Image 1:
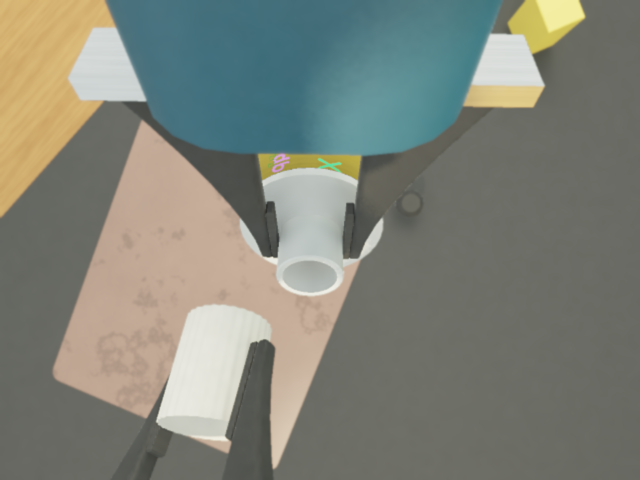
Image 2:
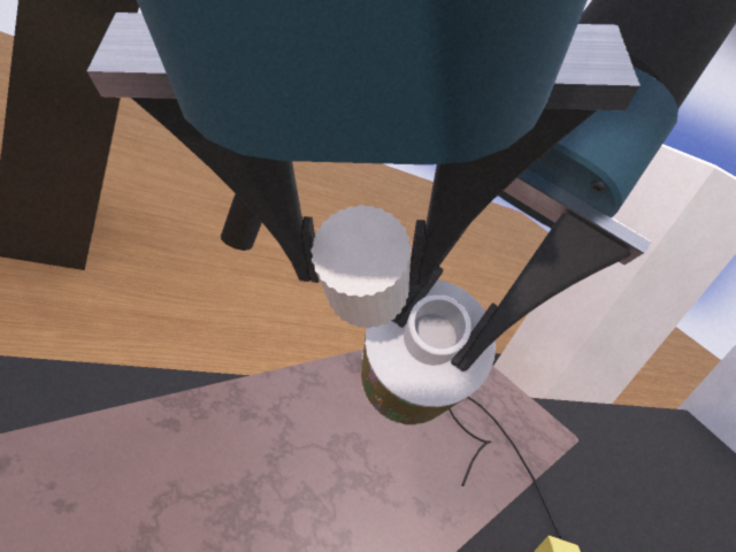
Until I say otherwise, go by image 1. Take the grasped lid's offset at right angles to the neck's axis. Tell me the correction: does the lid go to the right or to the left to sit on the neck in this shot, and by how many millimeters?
To the right, 23.6 millimeters
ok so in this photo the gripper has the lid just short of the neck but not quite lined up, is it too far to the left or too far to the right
too far to the left
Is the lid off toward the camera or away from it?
away
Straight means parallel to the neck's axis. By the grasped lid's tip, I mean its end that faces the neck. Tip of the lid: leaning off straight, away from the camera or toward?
Toward
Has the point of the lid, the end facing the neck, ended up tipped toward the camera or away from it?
Toward the camera
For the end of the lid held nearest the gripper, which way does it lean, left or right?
left
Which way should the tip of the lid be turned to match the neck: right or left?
Left
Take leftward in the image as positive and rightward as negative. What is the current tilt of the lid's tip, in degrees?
-3°
